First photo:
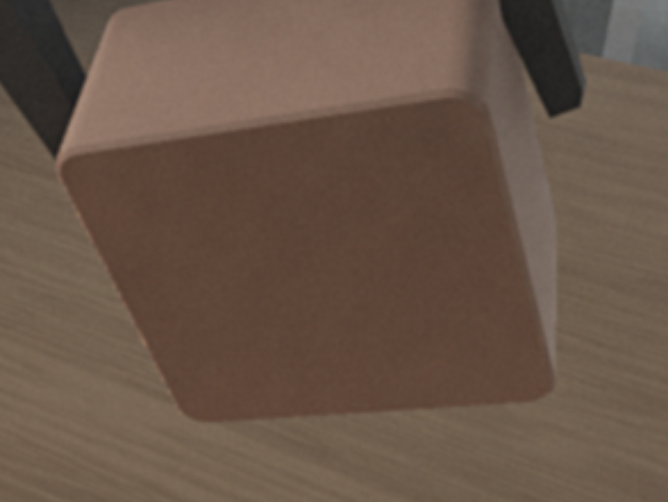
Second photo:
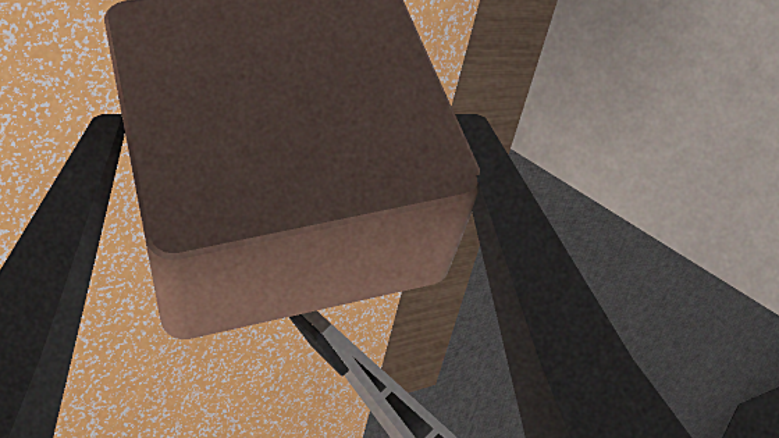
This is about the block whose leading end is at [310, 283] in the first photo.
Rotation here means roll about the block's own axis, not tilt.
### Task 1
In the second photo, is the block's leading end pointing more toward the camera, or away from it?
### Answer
away
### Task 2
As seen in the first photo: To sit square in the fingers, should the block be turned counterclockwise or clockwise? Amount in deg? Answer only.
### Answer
counterclockwise, 15°
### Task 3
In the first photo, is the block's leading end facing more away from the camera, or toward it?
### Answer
toward
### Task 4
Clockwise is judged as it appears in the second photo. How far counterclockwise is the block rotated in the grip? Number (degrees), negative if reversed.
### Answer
15
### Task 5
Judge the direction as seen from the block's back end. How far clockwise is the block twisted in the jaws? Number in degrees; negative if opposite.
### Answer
-15
